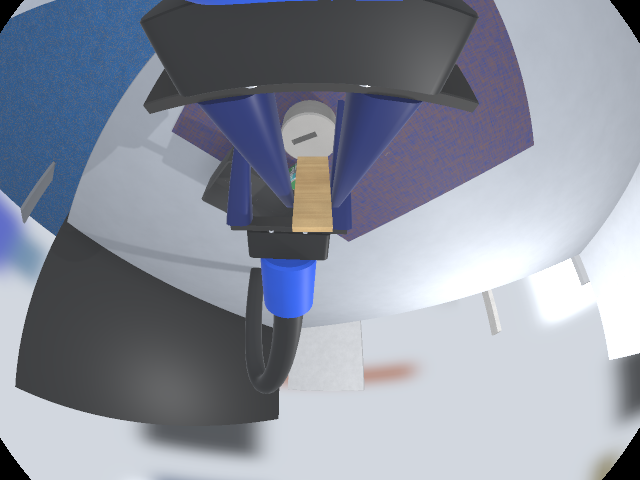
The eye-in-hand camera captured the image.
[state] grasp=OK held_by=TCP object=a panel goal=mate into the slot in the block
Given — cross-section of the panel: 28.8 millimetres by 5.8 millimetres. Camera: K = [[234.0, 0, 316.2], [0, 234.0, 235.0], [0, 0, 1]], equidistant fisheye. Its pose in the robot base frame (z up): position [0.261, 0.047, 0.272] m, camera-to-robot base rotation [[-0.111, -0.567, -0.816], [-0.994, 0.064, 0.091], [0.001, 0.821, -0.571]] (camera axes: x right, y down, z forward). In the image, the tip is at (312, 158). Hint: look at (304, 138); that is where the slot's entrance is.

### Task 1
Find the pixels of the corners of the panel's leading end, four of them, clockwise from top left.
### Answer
(297, 156), (327, 156), (327, 161), (297, 161)
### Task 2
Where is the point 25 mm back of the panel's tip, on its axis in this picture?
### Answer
(312, 175)
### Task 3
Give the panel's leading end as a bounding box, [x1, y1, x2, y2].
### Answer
[297, 156, 327, 161]
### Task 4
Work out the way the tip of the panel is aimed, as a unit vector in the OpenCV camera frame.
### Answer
[-0.01, -0.82, 0.57]
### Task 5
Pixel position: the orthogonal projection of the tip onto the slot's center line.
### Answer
(302, 165)
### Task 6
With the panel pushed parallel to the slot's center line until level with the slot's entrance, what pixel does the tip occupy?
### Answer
(313, 132)
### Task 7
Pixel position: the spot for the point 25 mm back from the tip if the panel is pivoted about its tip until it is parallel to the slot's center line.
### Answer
(312, 175)
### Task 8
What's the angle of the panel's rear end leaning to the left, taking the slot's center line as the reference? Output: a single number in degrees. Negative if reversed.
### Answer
-0.4
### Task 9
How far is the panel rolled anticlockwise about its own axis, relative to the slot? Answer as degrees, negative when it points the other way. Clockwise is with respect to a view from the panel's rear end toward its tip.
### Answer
-23.1
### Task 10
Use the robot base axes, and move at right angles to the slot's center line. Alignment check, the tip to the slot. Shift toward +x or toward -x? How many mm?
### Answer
7.0 mm -x
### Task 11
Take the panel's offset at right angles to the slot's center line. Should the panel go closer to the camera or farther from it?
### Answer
Farther
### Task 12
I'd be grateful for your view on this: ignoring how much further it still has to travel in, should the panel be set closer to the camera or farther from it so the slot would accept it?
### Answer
farther
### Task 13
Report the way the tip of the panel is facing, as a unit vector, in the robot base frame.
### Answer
[0.00, 0.01, -1.00]
